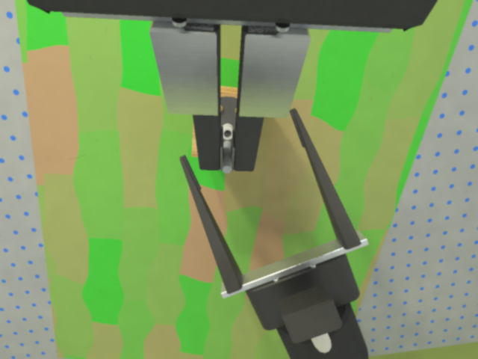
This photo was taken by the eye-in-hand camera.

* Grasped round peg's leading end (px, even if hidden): (227,143)
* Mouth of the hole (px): (227,133)
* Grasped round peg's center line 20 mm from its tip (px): (227,159)
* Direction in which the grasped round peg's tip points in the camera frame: [-0.02, -0.60, 0.80]
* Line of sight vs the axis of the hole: 12°
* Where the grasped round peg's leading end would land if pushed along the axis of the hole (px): (227,137)
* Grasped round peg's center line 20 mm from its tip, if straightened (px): (227,151)
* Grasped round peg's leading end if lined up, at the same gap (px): (227,140)
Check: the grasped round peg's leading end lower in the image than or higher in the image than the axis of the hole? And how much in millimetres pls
2.5 mm lower
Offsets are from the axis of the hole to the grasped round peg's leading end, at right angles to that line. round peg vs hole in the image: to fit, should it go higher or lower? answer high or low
high
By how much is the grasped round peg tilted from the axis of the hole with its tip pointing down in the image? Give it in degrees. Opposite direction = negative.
-15
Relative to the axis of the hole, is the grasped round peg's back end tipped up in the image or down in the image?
Down
